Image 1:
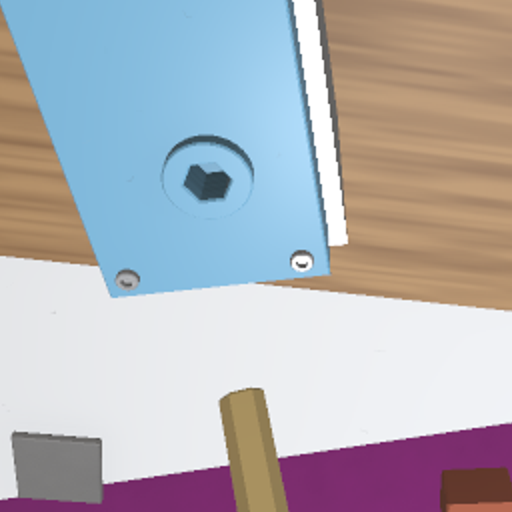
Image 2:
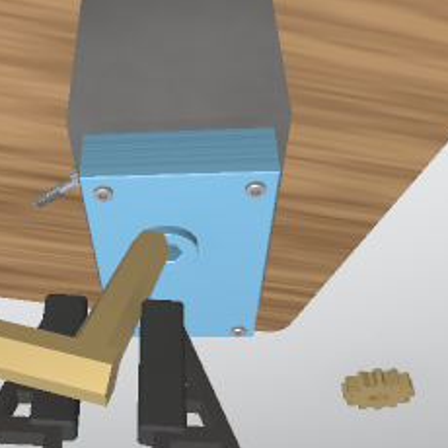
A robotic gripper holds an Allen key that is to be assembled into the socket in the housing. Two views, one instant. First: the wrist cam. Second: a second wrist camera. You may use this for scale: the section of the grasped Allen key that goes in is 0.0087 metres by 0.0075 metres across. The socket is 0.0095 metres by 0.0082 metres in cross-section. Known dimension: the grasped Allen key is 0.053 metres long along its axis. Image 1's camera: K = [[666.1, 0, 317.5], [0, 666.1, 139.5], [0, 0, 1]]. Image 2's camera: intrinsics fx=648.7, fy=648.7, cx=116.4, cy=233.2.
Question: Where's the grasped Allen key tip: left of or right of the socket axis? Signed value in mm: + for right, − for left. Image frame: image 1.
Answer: 12.8
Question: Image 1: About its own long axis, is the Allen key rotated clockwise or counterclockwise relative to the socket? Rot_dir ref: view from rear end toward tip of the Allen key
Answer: Clockwise
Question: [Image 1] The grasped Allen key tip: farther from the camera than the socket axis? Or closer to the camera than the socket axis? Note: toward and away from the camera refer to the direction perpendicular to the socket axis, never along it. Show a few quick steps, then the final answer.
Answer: Image 1: tip at (240, 393), socket at (207, 182)
Image 2: tip at (151, 246), socket at (166, 253)
Let g be the gap along the axis, d the offset away from image 1's camera, and s the offset to the right in image 1
s ≈ 12.8 mm
In image 1 it looks 37.4 mm out along the axis: 0.56 g + 0.82 d - 0.07 s = 37.4
In image 2 it looks -1.7 mm out along the axis: 0.82 g - 0.54 d - 0.16 s = -1.7
Solving: g = 21.5 mm, d = 32.0 mm
Answer: Farther
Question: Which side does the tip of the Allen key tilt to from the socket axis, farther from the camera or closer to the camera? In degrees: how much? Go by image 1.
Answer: Closer, 28°
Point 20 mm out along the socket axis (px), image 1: (191, 248)
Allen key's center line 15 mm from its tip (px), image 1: (256, 478)
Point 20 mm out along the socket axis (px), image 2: (166, 317)
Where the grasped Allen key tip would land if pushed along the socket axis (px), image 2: (152, 171)
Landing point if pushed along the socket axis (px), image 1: (249, 311)
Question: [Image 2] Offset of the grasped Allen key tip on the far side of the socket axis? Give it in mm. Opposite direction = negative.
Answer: -34.2
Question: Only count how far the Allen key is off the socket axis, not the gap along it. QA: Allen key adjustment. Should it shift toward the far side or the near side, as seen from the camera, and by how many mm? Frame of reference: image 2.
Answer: Far side, 34.2 mm
